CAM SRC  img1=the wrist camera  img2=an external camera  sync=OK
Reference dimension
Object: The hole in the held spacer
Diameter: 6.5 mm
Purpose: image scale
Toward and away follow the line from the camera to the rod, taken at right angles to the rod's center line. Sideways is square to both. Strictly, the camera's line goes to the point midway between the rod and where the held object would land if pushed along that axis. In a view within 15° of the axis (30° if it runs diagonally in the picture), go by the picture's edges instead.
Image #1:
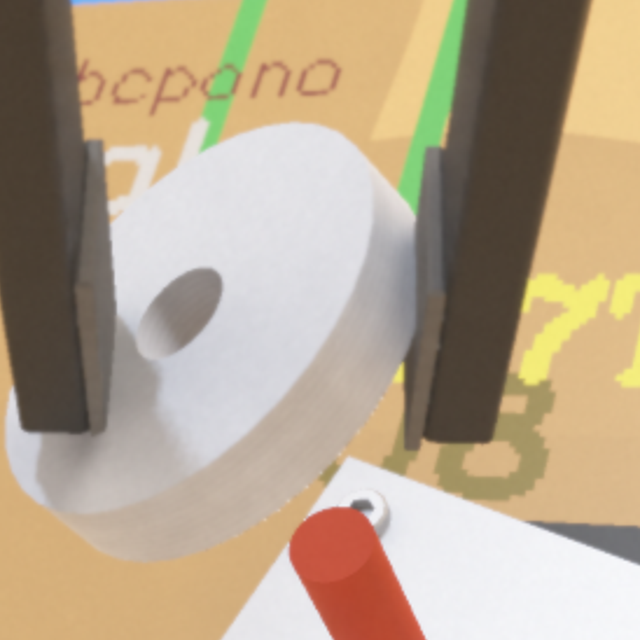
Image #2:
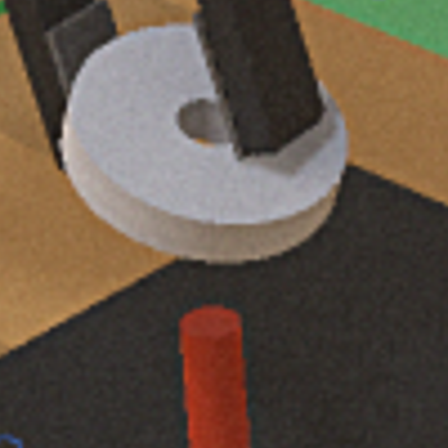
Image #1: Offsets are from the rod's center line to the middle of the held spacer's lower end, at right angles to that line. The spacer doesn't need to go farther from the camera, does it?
No, it doesn't.
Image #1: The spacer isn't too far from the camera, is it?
Yes, it is.
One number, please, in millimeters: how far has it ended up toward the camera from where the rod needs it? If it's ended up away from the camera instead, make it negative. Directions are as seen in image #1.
-0.7 mm
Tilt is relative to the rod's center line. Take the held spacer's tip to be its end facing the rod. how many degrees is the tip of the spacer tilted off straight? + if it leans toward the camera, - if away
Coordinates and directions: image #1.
+13°
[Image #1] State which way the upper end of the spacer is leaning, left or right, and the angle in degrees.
Left, 17 degrees
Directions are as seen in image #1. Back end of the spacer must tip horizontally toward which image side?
Right
